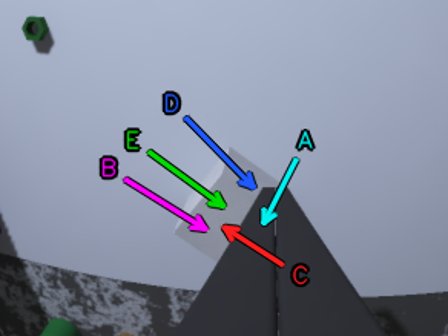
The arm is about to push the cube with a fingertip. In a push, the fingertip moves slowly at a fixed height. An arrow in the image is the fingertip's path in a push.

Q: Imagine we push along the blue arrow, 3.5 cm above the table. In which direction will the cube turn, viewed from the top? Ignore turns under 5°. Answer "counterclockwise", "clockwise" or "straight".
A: clockwise
